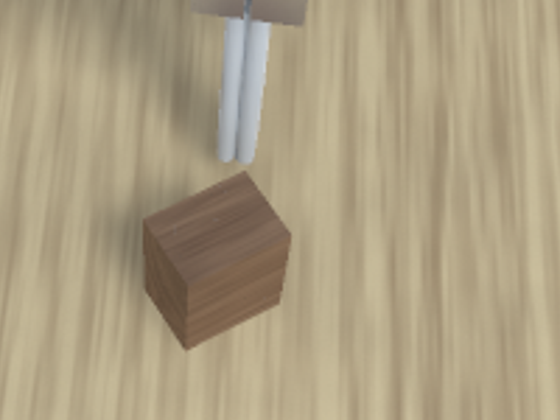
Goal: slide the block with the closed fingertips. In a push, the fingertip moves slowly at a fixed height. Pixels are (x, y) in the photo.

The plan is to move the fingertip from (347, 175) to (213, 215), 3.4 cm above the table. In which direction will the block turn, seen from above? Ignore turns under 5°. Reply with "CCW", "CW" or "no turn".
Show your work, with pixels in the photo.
In the photo, it goes mostly left.
The center of mass is at (214, 263). Projected to the push's height, it's at (215, 245).
The push's line passes above the center of mass.
Pushing left, above the center of mass, turns it counterclockwise.
Answer: CCW
